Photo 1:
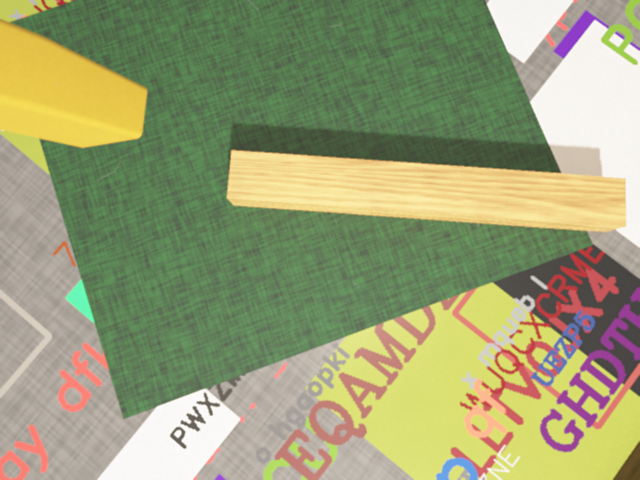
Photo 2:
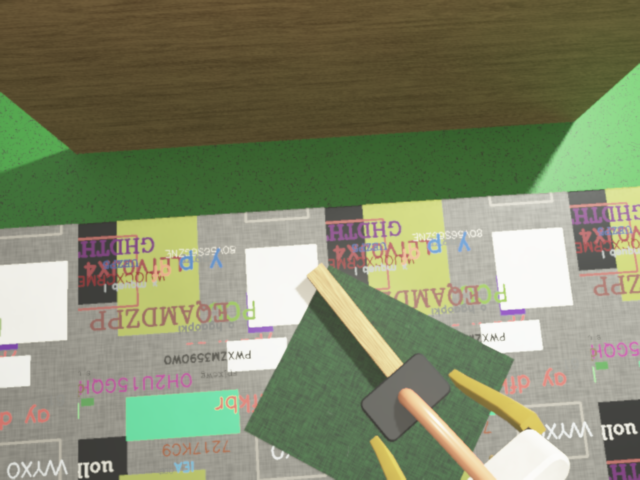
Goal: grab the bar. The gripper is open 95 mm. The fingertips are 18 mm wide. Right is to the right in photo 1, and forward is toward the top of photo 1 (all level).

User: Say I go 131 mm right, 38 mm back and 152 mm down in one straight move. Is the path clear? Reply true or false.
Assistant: true
